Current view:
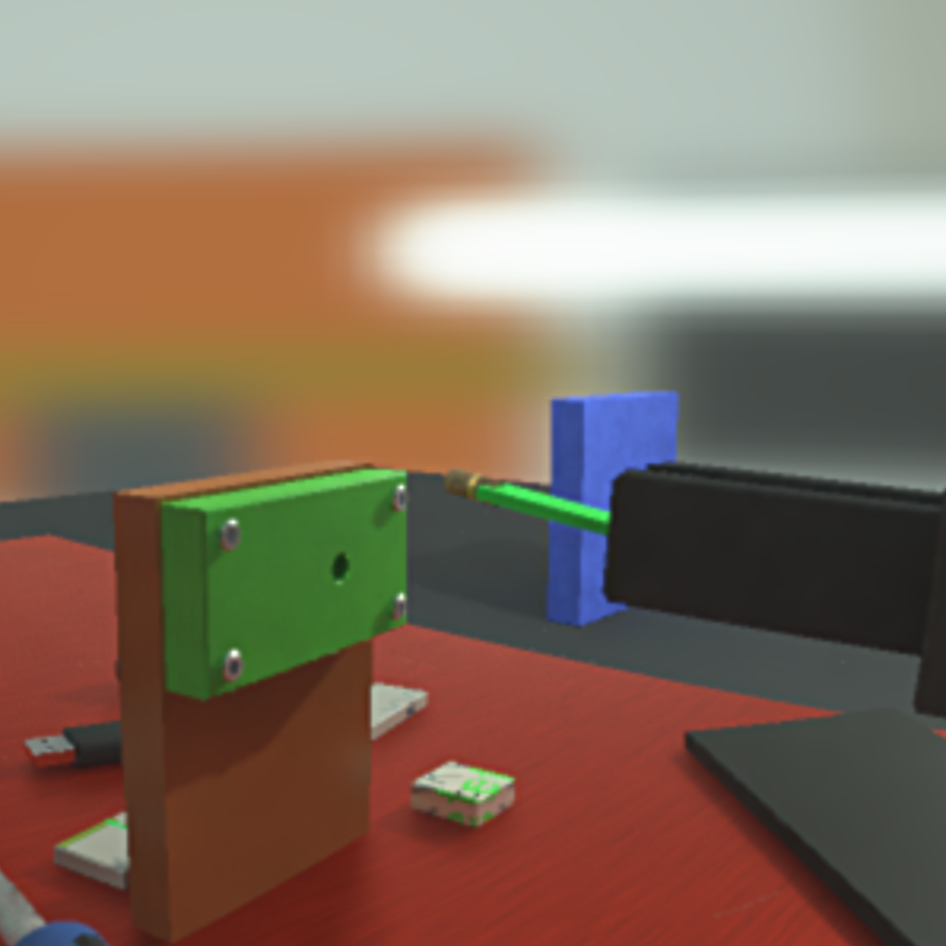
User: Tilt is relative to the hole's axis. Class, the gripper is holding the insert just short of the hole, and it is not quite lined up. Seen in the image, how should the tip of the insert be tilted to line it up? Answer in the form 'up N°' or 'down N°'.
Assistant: down 10°
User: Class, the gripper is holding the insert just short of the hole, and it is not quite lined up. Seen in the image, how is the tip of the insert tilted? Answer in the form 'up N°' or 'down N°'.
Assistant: up 10°
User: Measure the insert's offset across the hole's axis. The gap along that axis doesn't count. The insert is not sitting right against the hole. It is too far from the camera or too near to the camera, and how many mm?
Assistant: Too far from the camera, by 10 mm.
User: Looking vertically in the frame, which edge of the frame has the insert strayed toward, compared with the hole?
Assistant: The top edge
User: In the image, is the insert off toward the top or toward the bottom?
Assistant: Top
